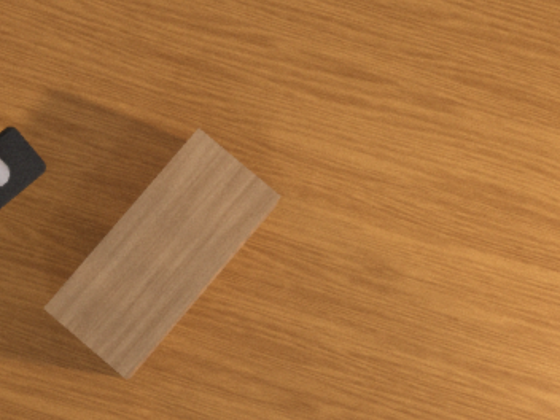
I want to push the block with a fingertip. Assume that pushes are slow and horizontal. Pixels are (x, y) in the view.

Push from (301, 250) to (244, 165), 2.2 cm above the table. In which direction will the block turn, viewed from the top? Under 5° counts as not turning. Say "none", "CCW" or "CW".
CCW
